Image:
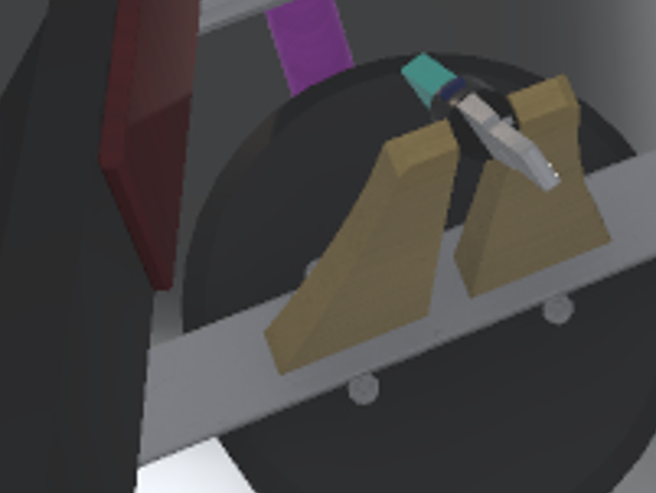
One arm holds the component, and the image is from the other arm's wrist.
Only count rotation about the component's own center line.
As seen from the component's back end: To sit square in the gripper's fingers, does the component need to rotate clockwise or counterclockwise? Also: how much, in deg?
17° counterclockwise
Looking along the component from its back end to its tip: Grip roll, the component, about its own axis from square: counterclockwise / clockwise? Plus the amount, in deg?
17° clockwise
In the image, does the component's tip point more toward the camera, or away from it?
toward
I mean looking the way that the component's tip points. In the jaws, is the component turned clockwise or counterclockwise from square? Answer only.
clockwise
